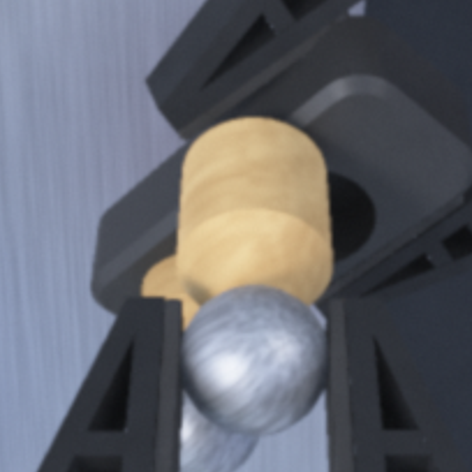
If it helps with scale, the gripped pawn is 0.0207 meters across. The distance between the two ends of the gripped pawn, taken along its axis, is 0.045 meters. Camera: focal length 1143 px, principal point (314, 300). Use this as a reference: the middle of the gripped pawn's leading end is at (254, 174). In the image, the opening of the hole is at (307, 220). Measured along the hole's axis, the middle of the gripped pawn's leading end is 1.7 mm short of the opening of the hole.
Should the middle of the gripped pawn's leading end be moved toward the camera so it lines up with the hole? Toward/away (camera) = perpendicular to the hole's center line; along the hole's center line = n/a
No

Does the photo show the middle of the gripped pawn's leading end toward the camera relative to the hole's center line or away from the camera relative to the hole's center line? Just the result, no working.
Toward

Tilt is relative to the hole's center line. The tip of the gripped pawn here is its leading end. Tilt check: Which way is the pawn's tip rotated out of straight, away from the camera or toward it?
The tip is rotated 3° away from the camera.
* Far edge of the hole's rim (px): (307, 267)
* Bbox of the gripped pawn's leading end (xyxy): [186, 119, 321, 225]
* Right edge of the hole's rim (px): (376, 219)
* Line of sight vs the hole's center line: 44°
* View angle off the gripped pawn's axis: 39°
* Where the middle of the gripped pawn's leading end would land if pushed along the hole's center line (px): (254, 166)
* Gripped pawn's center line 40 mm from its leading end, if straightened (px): (253, 395)
